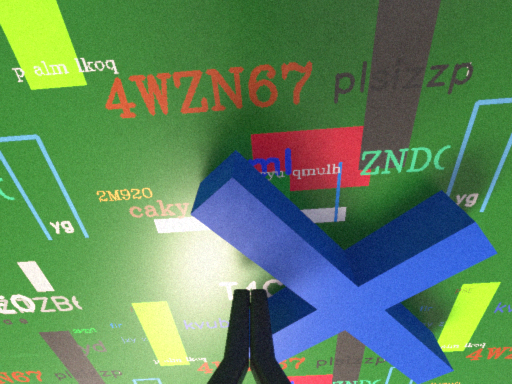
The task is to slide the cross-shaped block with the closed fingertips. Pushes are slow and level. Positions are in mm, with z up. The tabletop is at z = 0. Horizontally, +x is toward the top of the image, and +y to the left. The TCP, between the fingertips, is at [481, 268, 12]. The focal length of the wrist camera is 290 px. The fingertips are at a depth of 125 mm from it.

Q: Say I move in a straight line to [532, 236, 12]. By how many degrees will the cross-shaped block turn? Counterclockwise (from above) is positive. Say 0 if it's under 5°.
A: -30

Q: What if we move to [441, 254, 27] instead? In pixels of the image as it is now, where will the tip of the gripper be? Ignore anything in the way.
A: [279, 380]
